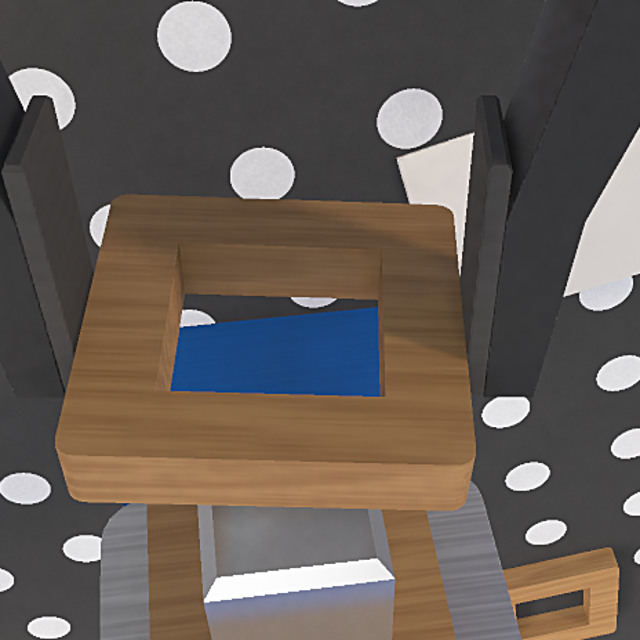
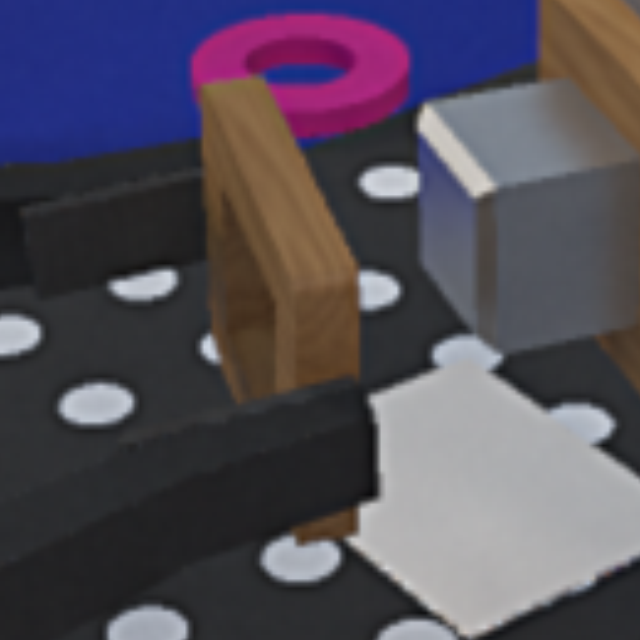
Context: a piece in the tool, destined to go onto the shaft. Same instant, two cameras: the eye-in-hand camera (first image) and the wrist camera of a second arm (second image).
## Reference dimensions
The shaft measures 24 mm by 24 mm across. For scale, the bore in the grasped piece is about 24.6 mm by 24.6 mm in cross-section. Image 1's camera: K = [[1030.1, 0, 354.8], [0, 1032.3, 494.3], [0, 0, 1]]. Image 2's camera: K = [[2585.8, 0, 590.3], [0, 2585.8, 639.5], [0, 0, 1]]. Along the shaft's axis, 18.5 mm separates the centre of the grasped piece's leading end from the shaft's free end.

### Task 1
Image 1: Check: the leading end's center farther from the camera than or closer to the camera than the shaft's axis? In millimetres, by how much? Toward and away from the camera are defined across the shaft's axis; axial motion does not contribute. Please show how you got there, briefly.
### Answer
Image 1: leading end at (277, 365), shaft at (289, 504)
Image 2: leading end at (310, 306), shaft at (446, 231)
Let g be the gap along the axis, d the offset away from image 1's camera, and s the offset to the right in image 1
s ≈ 0.0 mm
In image 1 it looks 16.8 mm out along the axis: 0.61 g + 0.79 d = 16.8
In image 2 it looks 18.8 mm out along the axis: 0.95 g + 0.16 d + 0.25 s = 18.8
Solving: g = 18.6 mm, d = 6.9 mm
Answer: 6.9 mm farther
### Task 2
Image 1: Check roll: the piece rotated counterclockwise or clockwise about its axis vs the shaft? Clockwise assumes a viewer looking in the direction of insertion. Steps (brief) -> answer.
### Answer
Across its leading end, its midline runs from (96, 360) to (455, 370)
Matched to the shaft, that would run from (94, 378) to (452, 352)
So it's rolled about 8° clockwise
Answer: Clockwise
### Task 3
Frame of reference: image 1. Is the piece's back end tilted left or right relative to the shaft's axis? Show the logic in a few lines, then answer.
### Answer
Leading end at (277, 365)
10 mm back along its center line: (275, 301)
If it were straight, that would be at (271, 301)
The difference has a component of 3.9 px right
At about 8.9 px/mm, that's 3.9 / 8.9 = 0.4 mm
Its back end leans asin(0.4 / 10) = 2° that way, so its leading end points left
Answer: Right
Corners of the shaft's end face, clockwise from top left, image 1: (208, 454), (354, 438), (377, 558), (217, 578)
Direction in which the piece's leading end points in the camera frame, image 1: [-0.04, 0.62, 0.79]
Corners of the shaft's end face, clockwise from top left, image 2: (417, 126), (474, 197), (476, 337), (421, 263)
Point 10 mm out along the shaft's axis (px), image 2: (372, 246)
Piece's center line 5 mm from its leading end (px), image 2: (272, 313)
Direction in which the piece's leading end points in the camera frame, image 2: [0.93, -0.21, 0.29]
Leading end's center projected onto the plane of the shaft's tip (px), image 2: (447, 278)
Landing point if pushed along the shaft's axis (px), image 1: (285, 463)
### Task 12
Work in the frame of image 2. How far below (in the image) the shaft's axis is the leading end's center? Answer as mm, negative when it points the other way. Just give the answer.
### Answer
5.8
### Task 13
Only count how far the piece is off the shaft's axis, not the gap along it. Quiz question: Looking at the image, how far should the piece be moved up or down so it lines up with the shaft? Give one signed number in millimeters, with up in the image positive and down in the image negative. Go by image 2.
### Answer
+5.8 mm
